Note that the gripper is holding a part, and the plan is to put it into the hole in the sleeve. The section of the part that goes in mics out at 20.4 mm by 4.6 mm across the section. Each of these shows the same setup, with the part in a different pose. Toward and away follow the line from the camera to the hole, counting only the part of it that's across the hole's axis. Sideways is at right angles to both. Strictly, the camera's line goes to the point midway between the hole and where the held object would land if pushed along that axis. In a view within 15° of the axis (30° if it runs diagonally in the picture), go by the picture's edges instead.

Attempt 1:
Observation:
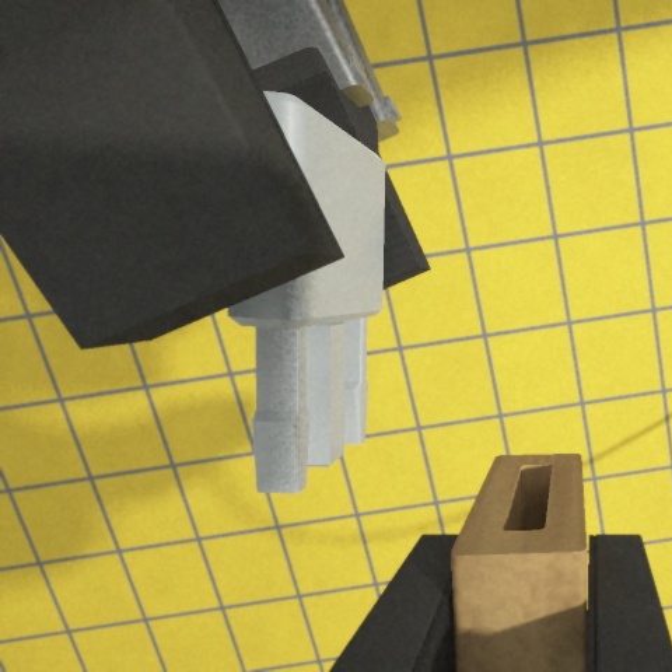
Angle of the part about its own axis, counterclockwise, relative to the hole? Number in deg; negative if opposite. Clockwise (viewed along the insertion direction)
1.3
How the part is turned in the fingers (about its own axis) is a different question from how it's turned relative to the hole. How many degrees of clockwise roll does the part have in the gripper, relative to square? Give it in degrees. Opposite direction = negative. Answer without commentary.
0.0
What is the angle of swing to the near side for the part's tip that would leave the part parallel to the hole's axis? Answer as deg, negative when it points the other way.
1.9
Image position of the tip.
[319, 462]
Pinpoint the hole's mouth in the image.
[531, 492]
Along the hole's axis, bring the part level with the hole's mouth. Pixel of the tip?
[321, 503]
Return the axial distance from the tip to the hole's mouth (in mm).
5.6

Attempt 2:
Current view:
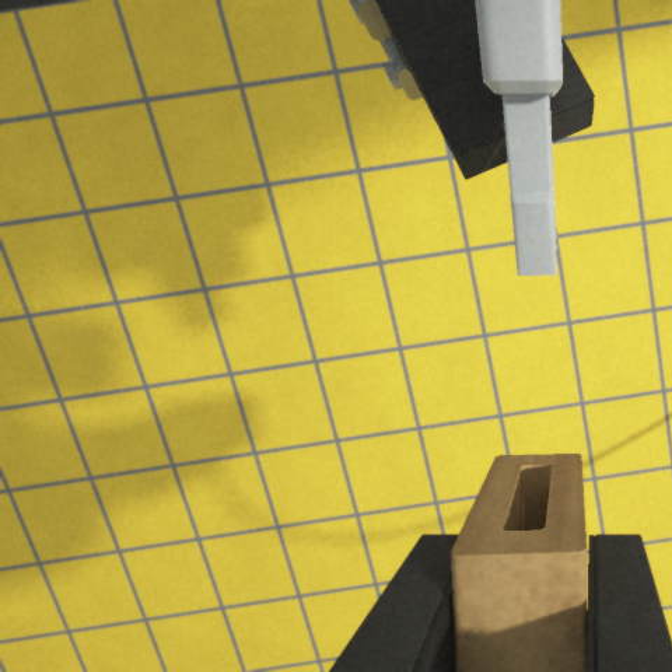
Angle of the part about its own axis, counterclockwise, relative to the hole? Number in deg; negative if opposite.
1.5
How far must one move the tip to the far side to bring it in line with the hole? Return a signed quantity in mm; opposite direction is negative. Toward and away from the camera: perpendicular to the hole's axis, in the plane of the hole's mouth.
-0.8
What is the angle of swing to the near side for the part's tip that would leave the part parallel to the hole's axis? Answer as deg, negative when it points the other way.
20.9
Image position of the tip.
[539, 253]
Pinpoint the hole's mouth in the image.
[531, 492]
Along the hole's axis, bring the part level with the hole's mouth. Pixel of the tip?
[543, 489]
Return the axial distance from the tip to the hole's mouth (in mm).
33.0

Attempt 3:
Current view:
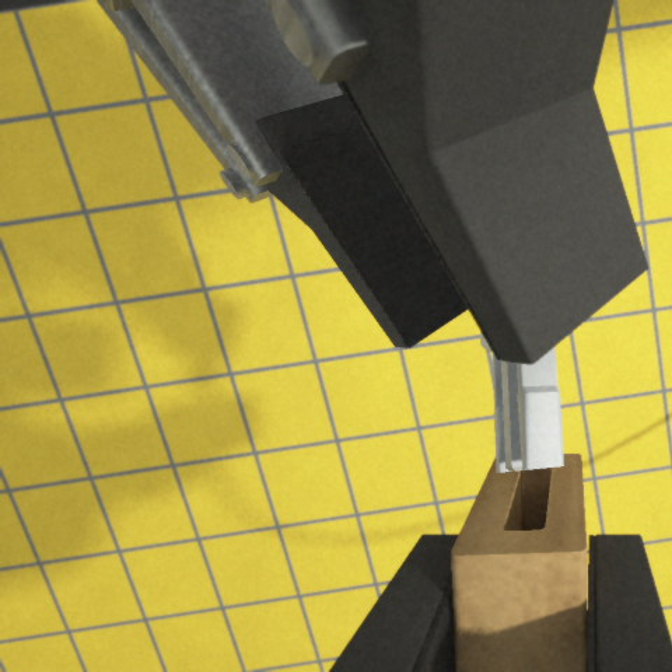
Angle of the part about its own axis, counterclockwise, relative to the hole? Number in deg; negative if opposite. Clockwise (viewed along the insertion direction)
20.2
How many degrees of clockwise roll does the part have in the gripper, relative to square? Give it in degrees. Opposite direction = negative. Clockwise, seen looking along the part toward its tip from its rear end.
20.7
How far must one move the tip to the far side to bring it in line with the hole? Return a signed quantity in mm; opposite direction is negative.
3.2
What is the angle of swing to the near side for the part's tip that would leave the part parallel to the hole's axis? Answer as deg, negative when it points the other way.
-21.3
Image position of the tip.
[526, 470]
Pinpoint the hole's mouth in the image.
[531, 492]
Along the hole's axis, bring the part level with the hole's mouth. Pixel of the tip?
[527, 502]
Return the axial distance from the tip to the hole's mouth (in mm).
4.5

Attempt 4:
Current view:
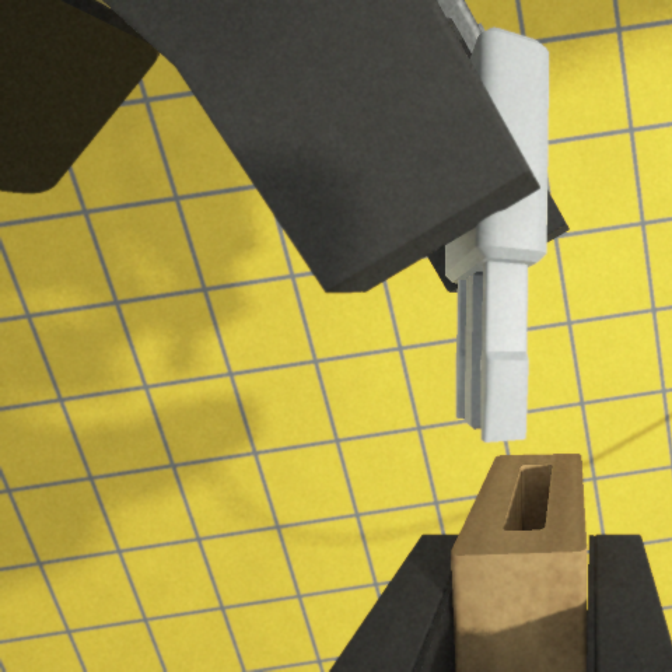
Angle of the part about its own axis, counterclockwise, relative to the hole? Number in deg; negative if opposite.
23.1
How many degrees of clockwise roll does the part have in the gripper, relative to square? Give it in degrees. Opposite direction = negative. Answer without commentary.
-28.2
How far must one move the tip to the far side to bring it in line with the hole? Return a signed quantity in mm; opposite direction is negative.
5.3
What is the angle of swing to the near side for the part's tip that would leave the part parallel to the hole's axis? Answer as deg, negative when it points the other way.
-6.1
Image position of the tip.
[486, 426]
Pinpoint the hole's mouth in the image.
[531, 492]
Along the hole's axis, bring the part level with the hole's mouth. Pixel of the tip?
[488, 513]
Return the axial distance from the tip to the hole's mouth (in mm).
11.3

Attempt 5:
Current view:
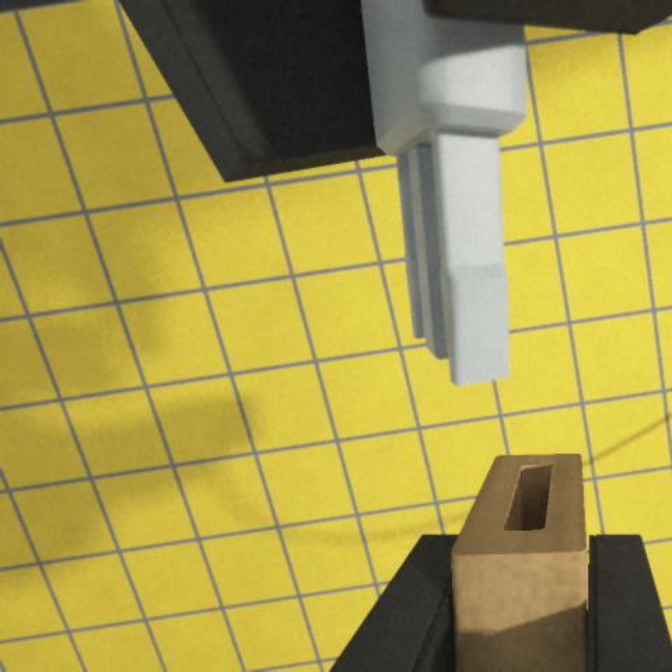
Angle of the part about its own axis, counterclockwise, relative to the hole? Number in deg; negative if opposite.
28.2
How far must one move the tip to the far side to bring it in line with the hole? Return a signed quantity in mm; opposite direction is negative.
15.9
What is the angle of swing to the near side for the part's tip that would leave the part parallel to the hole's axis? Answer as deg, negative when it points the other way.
9.6
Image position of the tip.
[454, 352]
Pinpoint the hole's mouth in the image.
[531, 492]
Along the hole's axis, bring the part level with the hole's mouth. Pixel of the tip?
[462, 564]
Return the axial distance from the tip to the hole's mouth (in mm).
21.9

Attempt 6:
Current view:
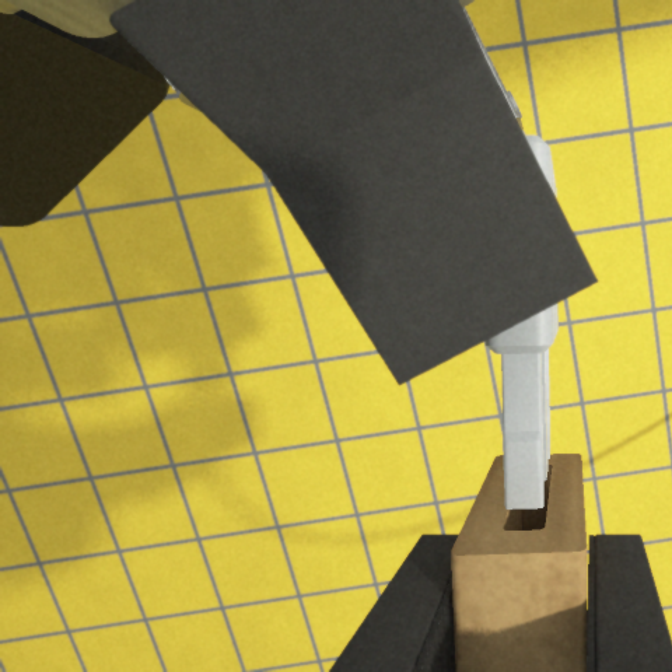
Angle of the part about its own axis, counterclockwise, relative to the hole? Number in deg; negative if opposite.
0.0
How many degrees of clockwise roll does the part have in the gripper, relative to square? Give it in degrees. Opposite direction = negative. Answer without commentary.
0.0
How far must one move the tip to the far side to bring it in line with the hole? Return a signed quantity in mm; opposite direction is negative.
0.0
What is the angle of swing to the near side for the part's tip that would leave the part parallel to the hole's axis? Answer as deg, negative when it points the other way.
0.0
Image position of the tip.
[530, 478]
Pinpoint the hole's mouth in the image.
[531, 492]
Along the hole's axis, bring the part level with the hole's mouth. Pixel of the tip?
[531, 492]
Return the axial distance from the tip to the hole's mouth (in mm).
2.0

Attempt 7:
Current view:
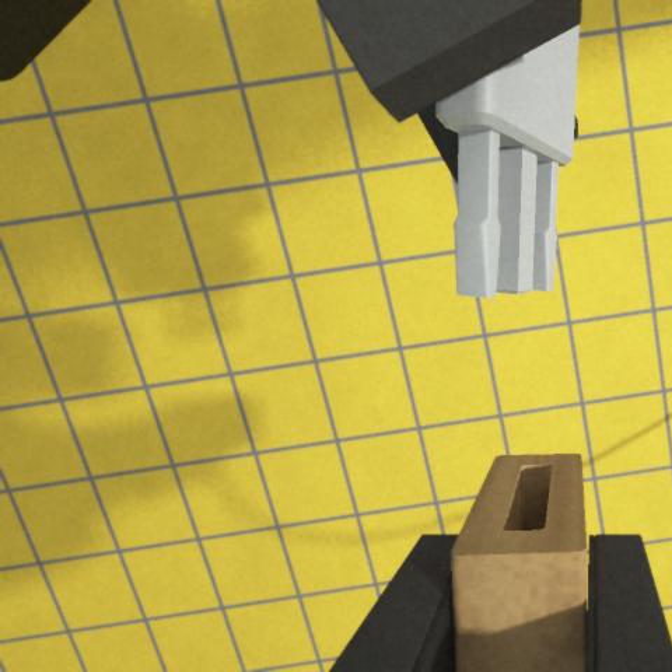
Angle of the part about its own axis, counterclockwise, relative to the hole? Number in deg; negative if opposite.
-22.7
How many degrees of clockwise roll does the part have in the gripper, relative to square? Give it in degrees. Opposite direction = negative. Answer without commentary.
22.4
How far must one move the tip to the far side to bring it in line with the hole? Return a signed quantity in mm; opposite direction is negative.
-2.6
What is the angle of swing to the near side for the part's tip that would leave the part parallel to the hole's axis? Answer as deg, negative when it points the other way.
4.9
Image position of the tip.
[510, 292]
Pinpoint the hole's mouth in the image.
[531, 492]
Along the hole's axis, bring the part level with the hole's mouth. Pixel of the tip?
[515, 485]
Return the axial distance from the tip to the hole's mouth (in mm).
27.8

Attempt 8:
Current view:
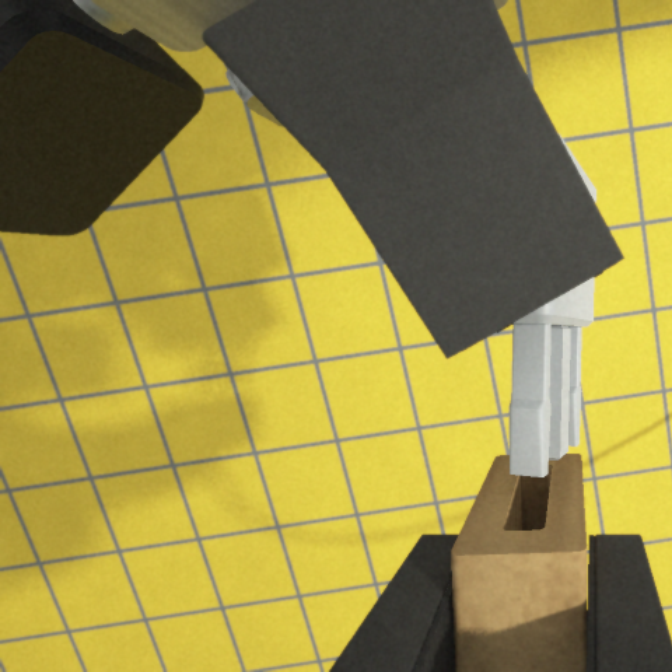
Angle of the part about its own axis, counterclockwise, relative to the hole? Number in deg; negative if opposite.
-14.9
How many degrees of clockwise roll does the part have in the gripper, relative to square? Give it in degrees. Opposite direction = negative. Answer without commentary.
15.0
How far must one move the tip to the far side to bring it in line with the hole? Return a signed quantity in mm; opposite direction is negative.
-1.9
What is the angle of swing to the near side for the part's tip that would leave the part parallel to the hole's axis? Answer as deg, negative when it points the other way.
-5.0
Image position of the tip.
[548, 457]
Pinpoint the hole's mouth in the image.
[531, 492]
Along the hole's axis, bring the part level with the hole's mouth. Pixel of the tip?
[549, 485]
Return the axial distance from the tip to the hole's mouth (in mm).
4.3
